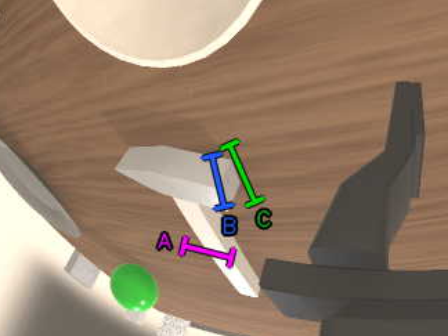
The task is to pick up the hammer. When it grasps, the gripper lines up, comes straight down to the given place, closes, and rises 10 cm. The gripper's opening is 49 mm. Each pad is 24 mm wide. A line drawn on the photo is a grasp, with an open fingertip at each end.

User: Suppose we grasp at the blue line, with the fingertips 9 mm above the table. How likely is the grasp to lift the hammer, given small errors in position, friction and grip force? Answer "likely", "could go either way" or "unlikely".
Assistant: likely
